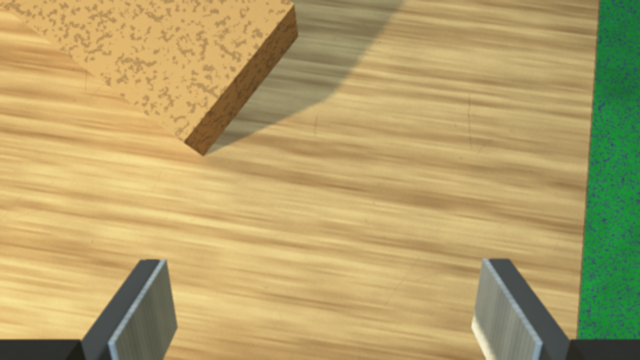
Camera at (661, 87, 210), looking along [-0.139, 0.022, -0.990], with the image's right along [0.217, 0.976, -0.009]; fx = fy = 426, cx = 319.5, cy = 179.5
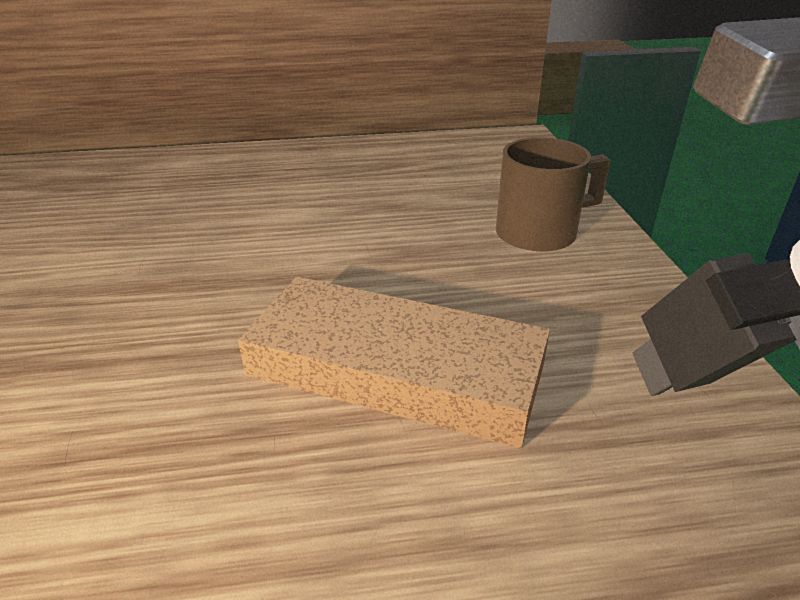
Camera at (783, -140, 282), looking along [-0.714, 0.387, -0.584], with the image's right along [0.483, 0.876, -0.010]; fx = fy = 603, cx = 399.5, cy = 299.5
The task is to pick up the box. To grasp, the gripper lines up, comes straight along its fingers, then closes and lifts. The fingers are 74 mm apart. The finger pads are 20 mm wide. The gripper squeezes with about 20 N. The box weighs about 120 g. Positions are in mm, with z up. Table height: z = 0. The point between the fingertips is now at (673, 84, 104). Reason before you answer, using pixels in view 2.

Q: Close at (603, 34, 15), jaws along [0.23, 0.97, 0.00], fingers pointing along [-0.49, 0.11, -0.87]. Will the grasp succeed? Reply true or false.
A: Open fingertips: (456, 442) and (573, 415)
Their height above the table: 15 mm
Way in: clear.
The fingers overlap it by 15 mm from their tips.
They meet a corner or a slope.
That's too steep for friction to hold.
Answer: false
